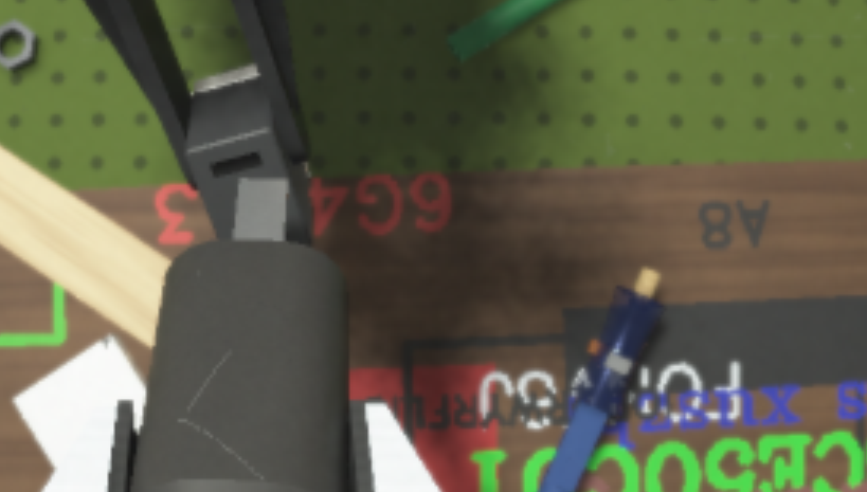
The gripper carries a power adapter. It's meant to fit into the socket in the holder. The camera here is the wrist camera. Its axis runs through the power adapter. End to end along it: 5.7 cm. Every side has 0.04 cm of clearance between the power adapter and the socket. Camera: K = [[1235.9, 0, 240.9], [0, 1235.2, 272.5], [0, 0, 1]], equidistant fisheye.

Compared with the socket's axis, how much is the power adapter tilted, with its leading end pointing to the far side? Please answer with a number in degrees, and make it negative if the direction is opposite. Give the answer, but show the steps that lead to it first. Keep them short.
Leading end at [263, 218]
30 mm back along its center line: [250, 380]
If it were straight, that would be at [261, 355]
The difference has a component of 27.2 px to the far side
At about 6.69 px/mm, that's 27.2 / 6.69 = 4.1 mm
Its back end leans asin(4.1 / 30) = 8° that way, so its leading end points to the near side
Answer: -8
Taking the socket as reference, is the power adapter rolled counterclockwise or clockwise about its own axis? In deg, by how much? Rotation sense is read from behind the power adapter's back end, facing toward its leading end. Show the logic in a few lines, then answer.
Across its leading end, its midline runs from [239, 218] to [286, 219]
Matched to the socket, that would run from [241, 223] to [285, 214]
So it's rolled about 18° clockwise
Answer: Clockwise, 18 deg
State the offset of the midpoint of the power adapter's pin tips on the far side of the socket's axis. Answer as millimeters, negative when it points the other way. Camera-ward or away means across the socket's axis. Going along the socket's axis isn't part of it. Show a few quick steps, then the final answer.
Leading end at [263, 218], socket at [249, 202]
Gap along the axis ≈ 8.3 mm
Pushed straight in, it lands at [263, 187]
Its miss has a component of 14.4 px to the near side
Scale that way ≈ 6.07 px/mm
Offset = 14.4 / 6.07 = 2.4 mm
Answer: -2.4
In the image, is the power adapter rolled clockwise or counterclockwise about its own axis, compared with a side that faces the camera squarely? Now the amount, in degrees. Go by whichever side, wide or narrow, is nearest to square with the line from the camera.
Counterclockwise, 3 deg
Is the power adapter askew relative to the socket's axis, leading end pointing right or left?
Right
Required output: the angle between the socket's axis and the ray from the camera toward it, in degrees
31 deg
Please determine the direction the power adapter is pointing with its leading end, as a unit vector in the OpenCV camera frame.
[0.06, -0.67, 0.74]
